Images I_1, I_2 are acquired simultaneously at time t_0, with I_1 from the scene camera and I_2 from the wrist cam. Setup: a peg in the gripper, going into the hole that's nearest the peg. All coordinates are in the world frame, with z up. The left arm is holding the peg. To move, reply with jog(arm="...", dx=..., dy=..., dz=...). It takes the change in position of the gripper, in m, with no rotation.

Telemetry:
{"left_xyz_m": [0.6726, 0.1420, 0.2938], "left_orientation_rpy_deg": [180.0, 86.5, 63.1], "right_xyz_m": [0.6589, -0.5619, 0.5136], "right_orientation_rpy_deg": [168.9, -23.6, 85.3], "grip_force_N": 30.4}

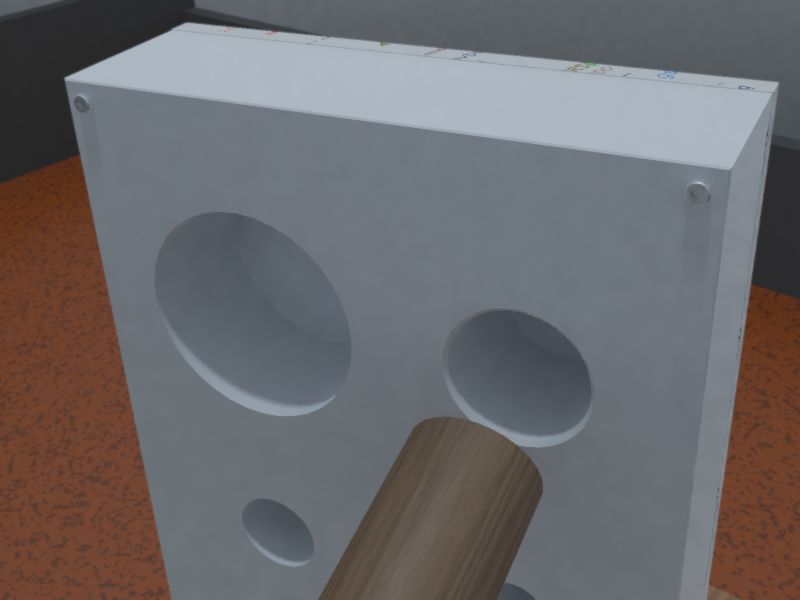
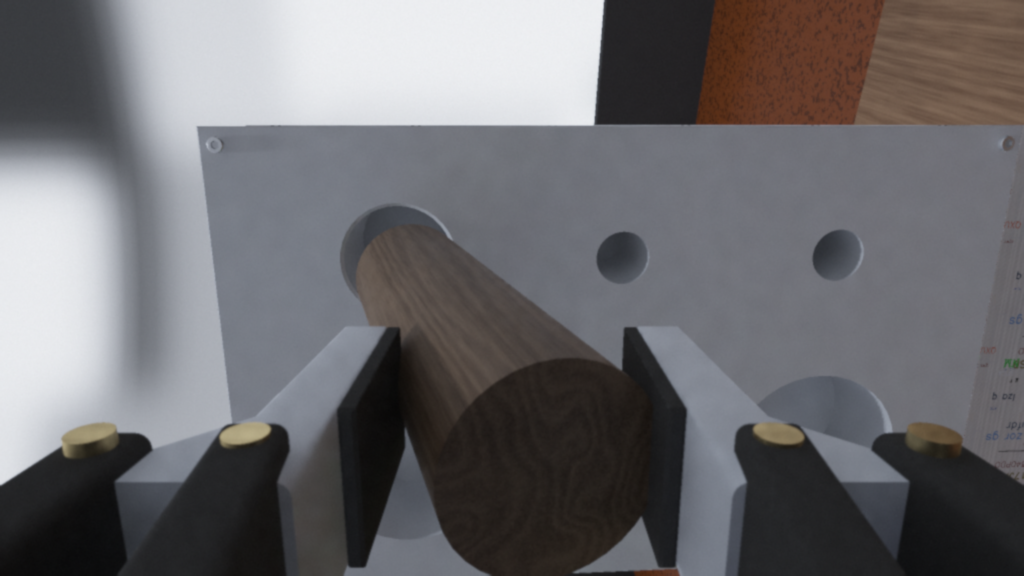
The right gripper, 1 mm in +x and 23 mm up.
jog(arm="right", dx=0.0010, dy=0.0000, dz=0.0230)
